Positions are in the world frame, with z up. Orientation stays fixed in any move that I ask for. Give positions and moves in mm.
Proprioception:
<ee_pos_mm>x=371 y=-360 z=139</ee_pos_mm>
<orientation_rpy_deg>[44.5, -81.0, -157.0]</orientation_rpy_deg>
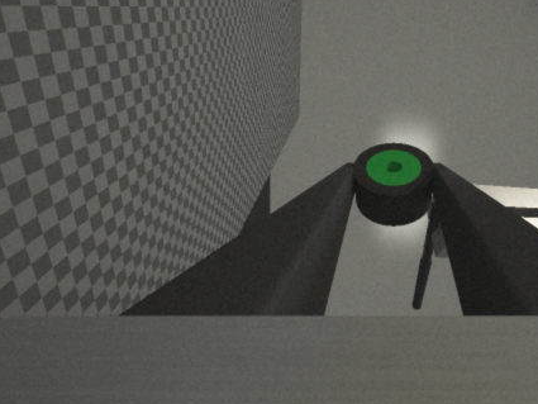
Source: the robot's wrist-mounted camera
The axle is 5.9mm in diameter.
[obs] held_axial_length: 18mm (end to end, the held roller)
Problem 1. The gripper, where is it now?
x=371 y=-360 z=139
